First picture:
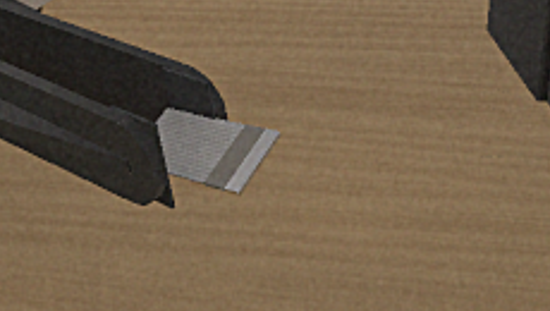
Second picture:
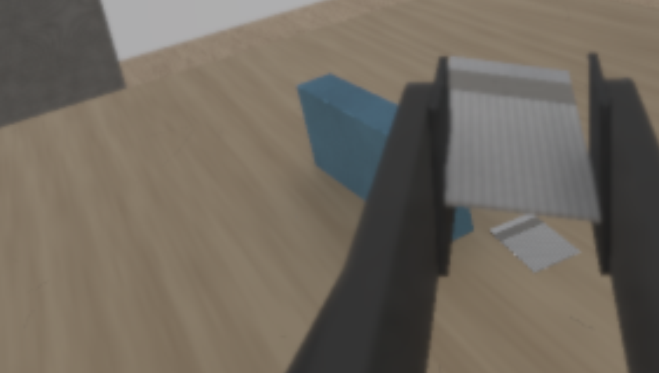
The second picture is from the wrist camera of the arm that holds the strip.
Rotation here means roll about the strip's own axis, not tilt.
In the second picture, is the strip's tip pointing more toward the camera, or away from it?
away

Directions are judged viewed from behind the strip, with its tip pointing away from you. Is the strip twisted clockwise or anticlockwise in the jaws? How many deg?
clockwise, 11°

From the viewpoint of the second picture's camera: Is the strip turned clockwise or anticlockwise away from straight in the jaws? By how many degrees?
clockwise, 11°
